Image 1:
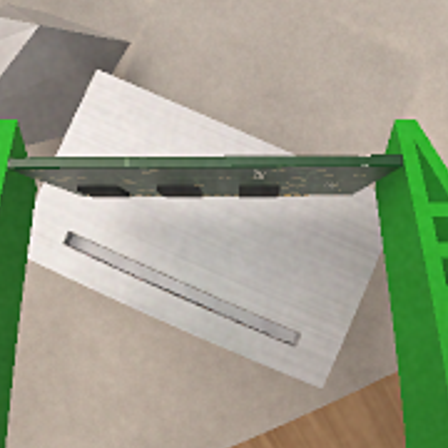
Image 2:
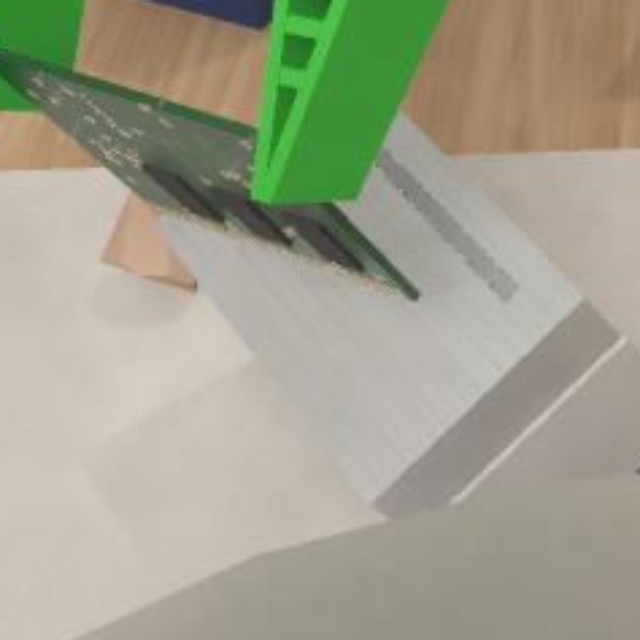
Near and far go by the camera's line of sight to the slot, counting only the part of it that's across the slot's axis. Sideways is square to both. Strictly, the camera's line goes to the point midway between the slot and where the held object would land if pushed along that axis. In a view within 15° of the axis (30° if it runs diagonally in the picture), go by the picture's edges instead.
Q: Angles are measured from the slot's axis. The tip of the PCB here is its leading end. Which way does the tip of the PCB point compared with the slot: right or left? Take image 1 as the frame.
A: Right
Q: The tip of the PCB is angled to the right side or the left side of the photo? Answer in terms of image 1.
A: It is angled to the right side.
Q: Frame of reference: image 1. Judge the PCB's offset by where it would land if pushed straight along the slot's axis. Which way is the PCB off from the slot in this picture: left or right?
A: right
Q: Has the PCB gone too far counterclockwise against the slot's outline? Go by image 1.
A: Yes
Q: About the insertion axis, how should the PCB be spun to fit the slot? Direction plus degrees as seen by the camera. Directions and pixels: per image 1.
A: CW 24°
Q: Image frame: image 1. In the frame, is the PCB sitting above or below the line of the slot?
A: Above
